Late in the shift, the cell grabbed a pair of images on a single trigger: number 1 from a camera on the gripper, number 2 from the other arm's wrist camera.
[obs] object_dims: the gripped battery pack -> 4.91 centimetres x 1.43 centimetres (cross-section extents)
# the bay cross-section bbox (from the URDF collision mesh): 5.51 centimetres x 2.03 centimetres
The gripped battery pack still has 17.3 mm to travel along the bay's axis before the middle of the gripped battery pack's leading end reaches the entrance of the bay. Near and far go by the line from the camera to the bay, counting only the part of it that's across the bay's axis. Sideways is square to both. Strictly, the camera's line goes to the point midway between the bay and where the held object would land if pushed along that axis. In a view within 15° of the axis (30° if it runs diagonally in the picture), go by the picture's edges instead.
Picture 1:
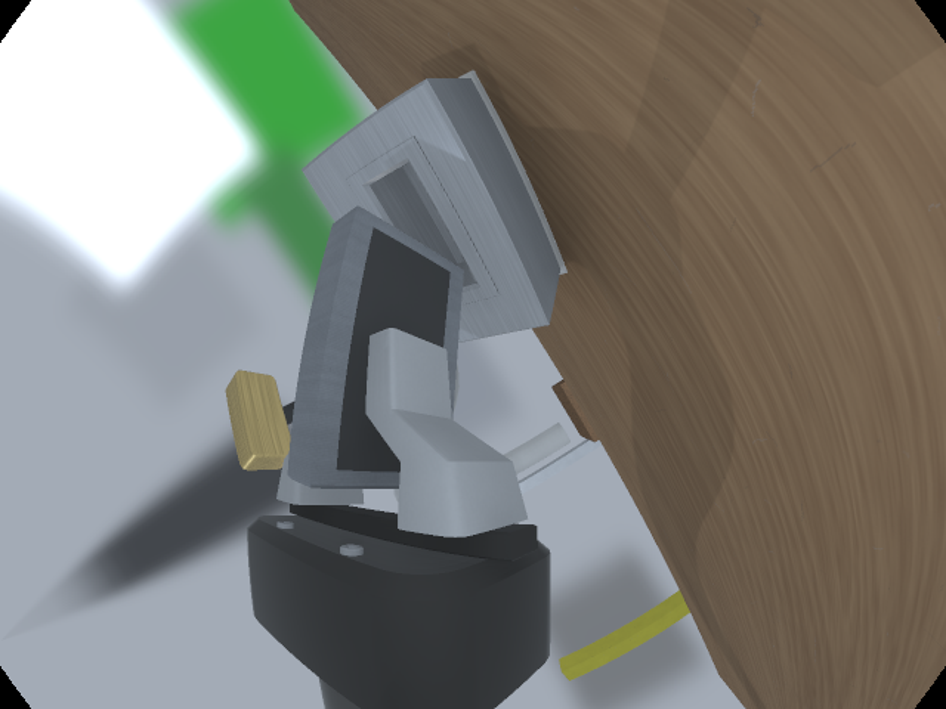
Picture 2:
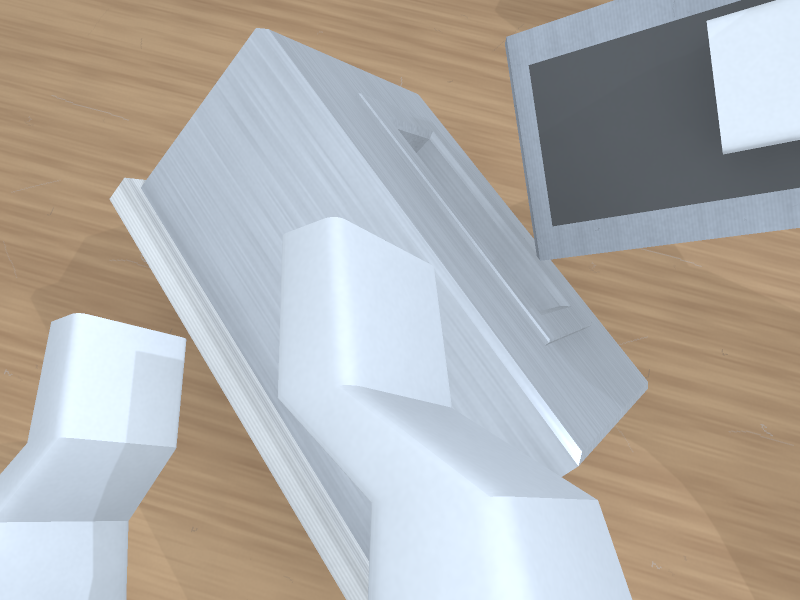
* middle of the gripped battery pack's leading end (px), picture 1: (402, 245)
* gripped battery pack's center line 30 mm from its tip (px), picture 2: (668, 120)
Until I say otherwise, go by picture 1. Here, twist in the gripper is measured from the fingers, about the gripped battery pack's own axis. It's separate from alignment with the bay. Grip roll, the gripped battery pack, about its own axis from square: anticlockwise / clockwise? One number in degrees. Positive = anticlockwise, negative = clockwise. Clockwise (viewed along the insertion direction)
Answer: 2
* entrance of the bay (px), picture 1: (421, 235)
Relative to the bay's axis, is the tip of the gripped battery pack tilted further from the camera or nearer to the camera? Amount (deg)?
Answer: nearer, 15°
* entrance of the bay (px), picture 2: (480, 212)
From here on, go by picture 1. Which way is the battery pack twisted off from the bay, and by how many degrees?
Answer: Counterclockwise, 5°
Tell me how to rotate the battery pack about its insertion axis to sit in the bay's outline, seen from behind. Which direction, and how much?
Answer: Clockwise, 5 degrees
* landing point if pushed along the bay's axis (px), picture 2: (477, 202)
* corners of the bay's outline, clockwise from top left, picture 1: (367, 186), (406, 163), (475, 285), (435, 297)
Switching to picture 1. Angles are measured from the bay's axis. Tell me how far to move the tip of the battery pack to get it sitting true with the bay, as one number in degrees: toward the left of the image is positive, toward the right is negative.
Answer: -29°
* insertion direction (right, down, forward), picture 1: [0.29, -0.67, 0.68]
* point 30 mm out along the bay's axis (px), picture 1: (384, 274)
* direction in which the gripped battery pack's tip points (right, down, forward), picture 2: [-0.83, 0.09, 0.55]
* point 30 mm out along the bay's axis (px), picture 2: (580, 119)
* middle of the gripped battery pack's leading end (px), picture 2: (531, 152)
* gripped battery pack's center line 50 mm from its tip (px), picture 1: (382, 390)
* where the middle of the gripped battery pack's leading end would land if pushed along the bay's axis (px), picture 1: (423, 225)
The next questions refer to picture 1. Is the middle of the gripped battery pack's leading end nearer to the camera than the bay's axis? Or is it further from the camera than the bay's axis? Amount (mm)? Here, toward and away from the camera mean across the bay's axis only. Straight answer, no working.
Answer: nearer, 3.8 mm
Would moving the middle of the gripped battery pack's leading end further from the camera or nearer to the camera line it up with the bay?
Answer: further
